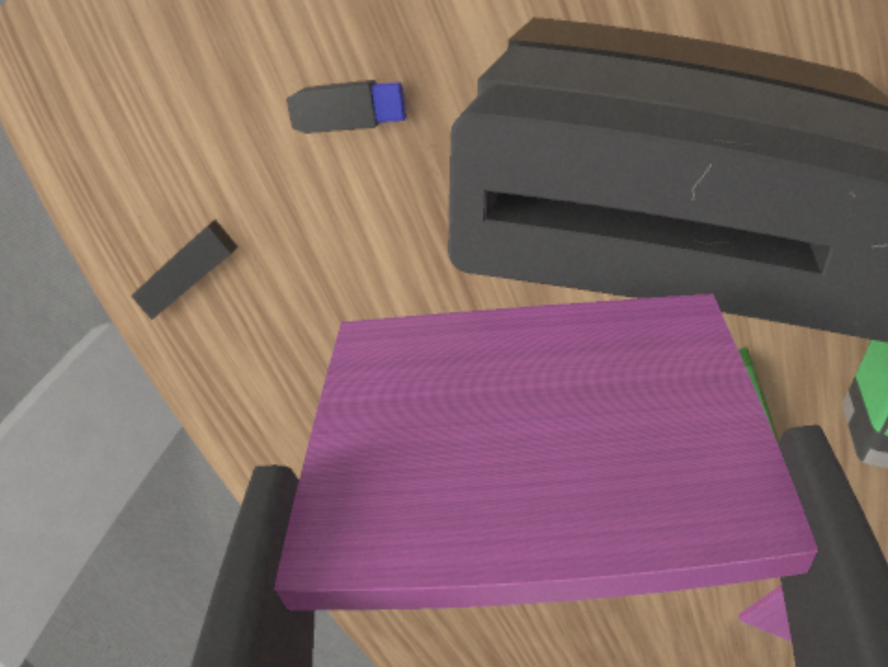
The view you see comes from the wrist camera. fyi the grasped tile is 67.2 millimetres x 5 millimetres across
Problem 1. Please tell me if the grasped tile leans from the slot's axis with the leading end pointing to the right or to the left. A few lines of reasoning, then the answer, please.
Leading end at (527, 317)
50 mm back along its center line: (544, 551)
If it were straight, that would be at (463, 534)
The difference has a component of 81.8 px to the right
At about 8.04 px/mm, that's 81.8 / 8.04 = 10.2 mm
Its rear end leans asin(10.2 / 50) = 12° that way, so its leading end points to the left
=> Left
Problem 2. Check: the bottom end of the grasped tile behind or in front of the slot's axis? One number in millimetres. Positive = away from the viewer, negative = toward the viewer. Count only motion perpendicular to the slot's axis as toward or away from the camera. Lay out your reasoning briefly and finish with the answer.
Leading end at (527, 317), slot at (660, 231)
Gap along the axis ≈ 19.5 mm
Pushed straight in, it lands at (542, 265)
Its miss has a component of 52.0 px away from the viewer
Scale that way ≈ 4.52 px/mm
Offset = 52.0 / 4.52 = 11.5 mm
=> 11.5
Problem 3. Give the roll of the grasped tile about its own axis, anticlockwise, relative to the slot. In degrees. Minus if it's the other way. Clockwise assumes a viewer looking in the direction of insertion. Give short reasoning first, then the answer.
Across its leading end, its midline runs from (344, 332) to (711, 304)
Matched to the slot, that would run from (340, 311) to (707, 324)
So it's rolled about 8° anticlockwise
=> 8
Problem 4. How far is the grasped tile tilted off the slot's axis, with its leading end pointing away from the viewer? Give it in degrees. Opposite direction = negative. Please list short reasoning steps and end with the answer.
If it were straight, the grasped tile would be seen about 34° from end-on
It's seen about 36° from end-on
Its rear end leans 36 - 34 = 2° away from the viewer, so its leading end points toward the viewer
=> -2
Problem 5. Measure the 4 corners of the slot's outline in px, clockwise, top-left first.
(486, 192), (831, 248), (822, 275), (485, 220)
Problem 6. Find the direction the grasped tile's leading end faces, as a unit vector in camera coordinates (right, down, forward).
[-0.02, -0.64, 0.77]
